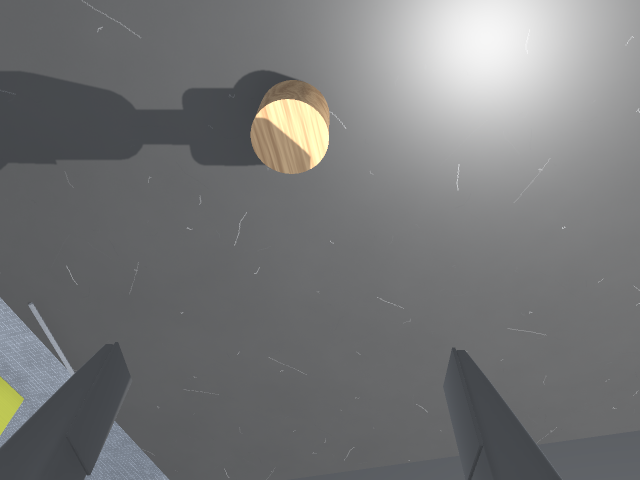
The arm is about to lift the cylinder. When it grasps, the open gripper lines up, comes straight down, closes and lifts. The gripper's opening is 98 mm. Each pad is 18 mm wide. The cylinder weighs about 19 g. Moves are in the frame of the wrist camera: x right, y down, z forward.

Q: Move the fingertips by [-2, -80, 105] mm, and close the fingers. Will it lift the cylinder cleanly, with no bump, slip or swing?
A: No

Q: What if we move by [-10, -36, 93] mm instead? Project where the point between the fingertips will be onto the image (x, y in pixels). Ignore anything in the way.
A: [280, 243]

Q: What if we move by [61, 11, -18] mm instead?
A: [512, 425]
